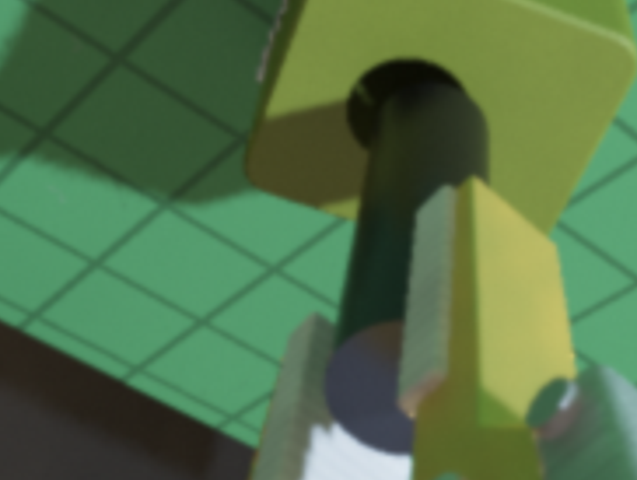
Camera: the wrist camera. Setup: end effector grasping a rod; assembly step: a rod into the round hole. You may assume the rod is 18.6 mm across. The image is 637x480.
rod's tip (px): [431, 137]
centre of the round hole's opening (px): [408, 113]
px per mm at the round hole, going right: 6.3
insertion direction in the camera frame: [-0.02, -0.58, 0.81]
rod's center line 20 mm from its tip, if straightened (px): [429, 209]
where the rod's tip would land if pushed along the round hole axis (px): [431, 129]
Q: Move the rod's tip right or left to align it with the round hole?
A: left
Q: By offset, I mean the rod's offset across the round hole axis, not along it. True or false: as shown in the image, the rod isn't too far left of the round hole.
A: True
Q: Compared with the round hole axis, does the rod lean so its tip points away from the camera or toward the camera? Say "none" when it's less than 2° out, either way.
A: away
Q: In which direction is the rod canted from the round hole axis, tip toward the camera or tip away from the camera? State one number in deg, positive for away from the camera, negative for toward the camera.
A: 7.7
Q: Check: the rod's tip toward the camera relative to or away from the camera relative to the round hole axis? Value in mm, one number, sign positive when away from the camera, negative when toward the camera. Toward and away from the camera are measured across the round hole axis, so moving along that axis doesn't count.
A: 2.9
